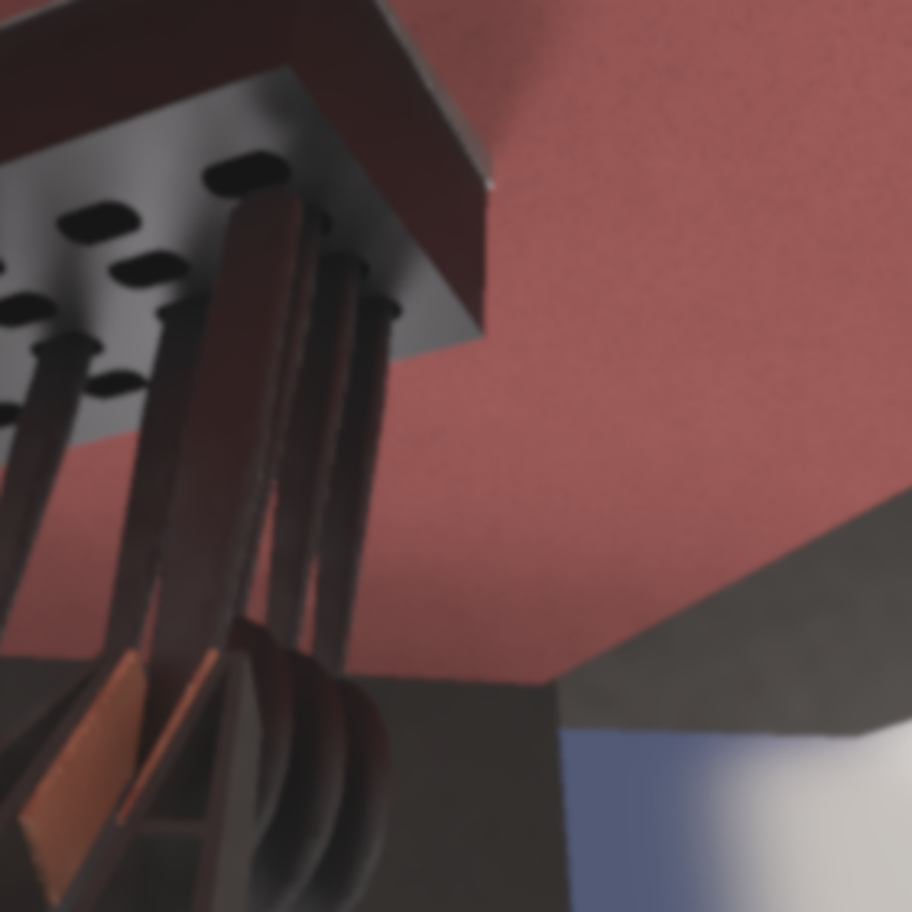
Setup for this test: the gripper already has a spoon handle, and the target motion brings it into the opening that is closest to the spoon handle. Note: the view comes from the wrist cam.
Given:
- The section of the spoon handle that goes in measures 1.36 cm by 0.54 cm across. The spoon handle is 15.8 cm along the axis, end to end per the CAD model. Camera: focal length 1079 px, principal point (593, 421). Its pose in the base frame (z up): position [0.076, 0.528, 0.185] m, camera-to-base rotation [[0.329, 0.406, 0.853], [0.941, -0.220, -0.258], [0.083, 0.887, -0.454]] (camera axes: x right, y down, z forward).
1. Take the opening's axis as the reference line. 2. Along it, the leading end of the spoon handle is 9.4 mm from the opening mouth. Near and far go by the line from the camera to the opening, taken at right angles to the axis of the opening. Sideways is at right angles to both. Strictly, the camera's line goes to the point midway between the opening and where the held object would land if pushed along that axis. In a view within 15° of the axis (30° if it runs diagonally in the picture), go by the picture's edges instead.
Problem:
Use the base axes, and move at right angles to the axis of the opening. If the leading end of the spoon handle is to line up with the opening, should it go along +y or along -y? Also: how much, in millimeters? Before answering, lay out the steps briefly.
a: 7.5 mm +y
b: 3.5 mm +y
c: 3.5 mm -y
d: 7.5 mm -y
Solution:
Move right ≈ -4.4 mm, along [0.66, 0.75, 0.08]
Move to the far side ≈ 6.3 mm, along [0.74, -0.66, 0.10]
y: -4.4 × 0.75 + 6.3 × -0.66 = -7.5 mm
Final answer: d
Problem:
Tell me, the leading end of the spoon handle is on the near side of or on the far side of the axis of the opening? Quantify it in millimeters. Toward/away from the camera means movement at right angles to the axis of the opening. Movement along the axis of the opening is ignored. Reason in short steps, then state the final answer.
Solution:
Leading end at (269, 194), opening at (246, 175)
Gap along the axis ≈ 9.4 mm
Pushed straight in, it lands at (275, 157)
Its miss has a component of 25.2 px to the near side
Scale that way ≈ 4.0 px/mm
Offset = 25.2 / 4.0 = 6.3 mm
Final answer: 6.3 mm to the near side
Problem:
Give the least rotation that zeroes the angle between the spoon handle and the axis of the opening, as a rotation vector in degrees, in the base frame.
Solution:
[0, 0, 0]
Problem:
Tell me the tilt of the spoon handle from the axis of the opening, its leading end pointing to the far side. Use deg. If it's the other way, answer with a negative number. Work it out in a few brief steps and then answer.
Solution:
Leading end at (269, 194)
50 mm back along its center line: (226, 432)
If it were straight, that would be at (226, 432)
The difference has a component of 0.0 px to the far side
At about 3.6 px/mm, that's 0.0 / 3.6 = 0.0 mm
Its rear end leans asin(0.0 / 50) = 0° that way
Final answer: 0
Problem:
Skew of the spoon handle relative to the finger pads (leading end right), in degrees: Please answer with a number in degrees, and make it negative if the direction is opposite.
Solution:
-3
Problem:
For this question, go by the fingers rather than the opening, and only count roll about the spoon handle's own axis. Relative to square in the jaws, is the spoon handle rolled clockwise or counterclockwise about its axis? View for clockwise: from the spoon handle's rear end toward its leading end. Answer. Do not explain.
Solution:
Counterclockwise
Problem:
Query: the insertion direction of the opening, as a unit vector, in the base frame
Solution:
[0.13, 0.00, -0.99]
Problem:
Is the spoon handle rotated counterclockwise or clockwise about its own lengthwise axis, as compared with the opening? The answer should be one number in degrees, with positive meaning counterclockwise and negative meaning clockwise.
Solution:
-3
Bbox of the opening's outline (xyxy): [200, 149, 292, 200]
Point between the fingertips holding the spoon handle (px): (183, 690)
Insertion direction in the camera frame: [-0.04, -0.83, 0.56]
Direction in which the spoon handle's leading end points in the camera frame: [-0.04, -0.83, 0.56]
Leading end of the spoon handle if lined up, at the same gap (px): (238, 212)
